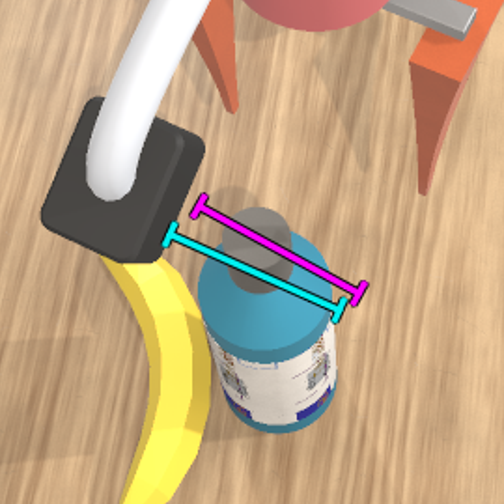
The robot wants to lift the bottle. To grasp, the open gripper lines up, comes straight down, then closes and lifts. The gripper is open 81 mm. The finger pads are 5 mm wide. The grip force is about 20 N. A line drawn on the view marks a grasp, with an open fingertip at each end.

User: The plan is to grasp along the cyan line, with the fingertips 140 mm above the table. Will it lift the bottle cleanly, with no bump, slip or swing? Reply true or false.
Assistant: true
